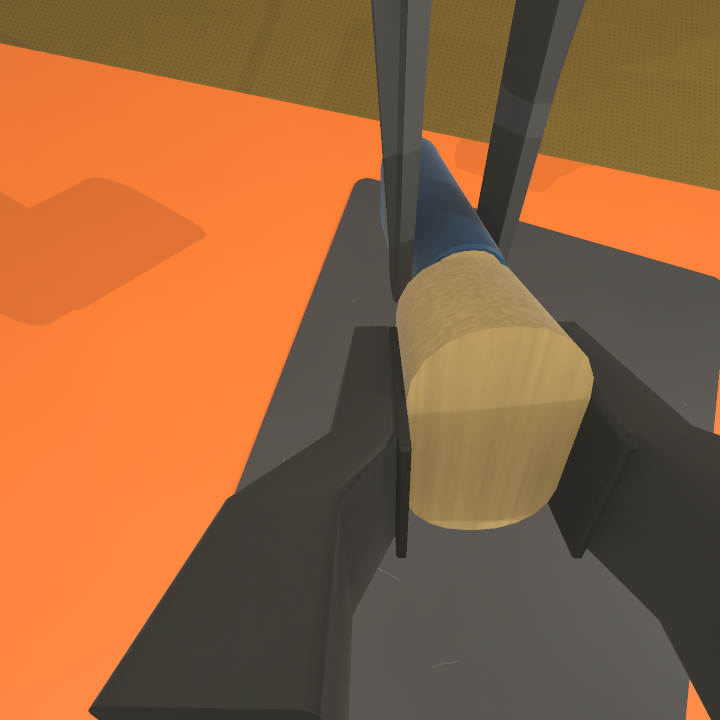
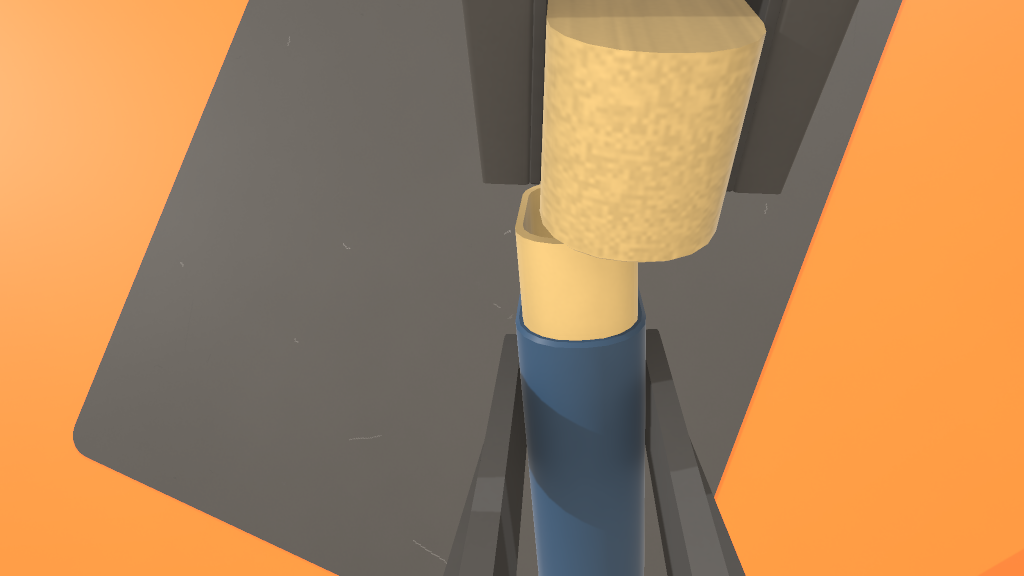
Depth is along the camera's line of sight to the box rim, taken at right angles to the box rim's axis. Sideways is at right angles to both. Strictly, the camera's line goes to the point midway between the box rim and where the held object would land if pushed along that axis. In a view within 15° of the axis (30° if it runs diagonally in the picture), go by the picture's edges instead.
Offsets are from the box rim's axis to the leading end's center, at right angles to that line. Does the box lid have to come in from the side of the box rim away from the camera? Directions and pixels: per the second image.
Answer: No
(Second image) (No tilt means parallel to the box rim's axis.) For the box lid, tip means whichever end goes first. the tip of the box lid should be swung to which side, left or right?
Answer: right
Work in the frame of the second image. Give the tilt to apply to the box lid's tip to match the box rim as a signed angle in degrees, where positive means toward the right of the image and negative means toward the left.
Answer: +6°
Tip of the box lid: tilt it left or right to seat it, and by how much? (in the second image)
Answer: Right by 6°
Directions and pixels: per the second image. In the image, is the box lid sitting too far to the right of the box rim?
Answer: Yes
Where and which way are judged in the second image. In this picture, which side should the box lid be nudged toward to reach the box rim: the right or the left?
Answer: It should be nudged toward the left.
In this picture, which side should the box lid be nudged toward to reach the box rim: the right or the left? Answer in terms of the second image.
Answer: It should be nudged toward the left.
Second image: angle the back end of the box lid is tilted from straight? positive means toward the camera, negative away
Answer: +14°
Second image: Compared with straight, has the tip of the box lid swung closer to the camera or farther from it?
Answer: farther
